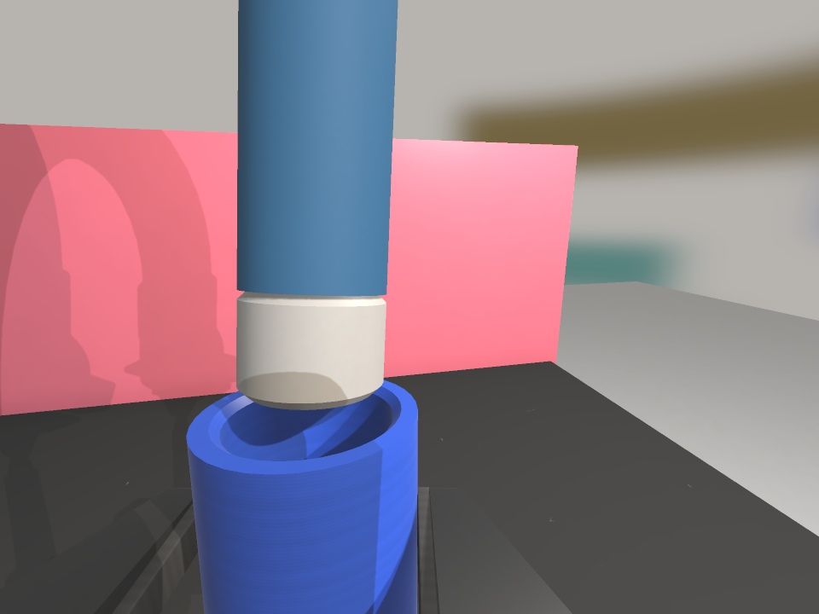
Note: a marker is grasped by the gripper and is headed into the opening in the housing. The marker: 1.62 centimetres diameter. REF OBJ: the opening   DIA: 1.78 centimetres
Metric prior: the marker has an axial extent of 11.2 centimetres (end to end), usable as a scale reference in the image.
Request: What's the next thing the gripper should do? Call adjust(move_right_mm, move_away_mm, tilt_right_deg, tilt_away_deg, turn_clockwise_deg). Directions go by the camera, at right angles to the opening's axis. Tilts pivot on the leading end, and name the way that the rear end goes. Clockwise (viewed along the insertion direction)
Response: adjust(-0.3, -2.9, -4, -4, 0)
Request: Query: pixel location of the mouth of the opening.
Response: [311, 409]
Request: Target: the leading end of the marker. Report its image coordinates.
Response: [313, 387]
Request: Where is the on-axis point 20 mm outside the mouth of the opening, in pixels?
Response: [302, 220]
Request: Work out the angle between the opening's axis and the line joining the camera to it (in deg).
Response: 66.1 degrees
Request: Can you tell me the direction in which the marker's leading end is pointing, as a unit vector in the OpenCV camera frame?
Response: [-0.04, 1.00, 0.08]
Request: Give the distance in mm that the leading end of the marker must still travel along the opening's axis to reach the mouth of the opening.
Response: 1.3 mm
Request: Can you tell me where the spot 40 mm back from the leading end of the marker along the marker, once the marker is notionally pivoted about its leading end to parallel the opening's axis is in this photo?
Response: [296, 2]
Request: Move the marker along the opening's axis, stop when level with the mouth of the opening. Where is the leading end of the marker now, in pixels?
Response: [313, 398]
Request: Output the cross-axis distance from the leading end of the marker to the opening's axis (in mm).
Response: 3.0 mm
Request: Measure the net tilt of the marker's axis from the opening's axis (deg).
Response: 5.0 degrees
